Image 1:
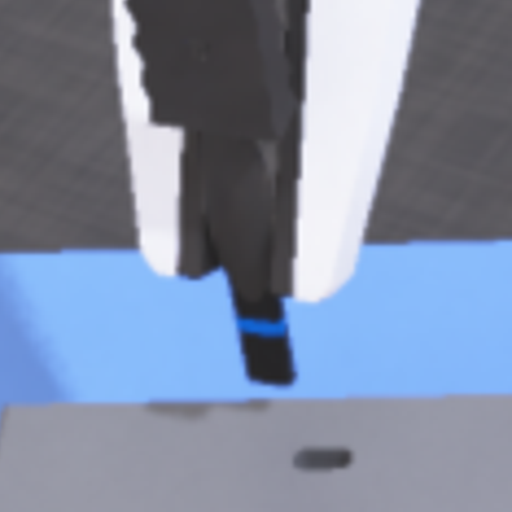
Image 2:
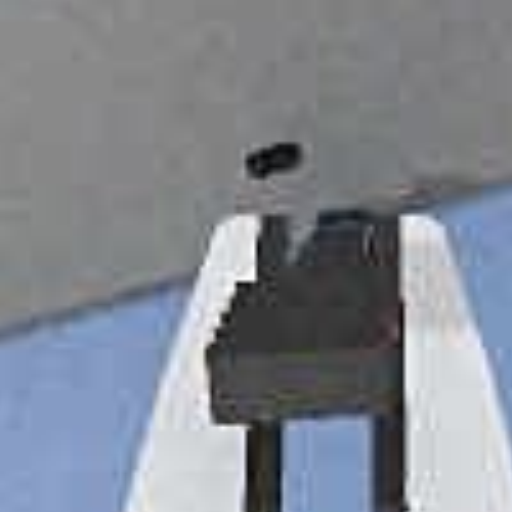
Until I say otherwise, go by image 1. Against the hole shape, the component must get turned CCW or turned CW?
CCW
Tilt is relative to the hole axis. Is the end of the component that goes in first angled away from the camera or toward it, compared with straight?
away
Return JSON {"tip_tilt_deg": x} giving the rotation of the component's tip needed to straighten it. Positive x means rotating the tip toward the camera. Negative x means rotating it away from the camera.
{"tip_tilt_deg": 2}
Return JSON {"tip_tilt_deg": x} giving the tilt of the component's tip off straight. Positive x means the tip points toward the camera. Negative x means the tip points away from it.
{"tip_tilt_deg": -2}
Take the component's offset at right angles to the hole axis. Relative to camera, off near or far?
Far
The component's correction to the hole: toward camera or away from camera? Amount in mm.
Toward camera, 7.1 mm.
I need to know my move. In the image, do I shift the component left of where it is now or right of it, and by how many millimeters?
Right of it, 3.2 mm
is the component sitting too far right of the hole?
no
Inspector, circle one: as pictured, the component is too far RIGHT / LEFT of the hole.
Left
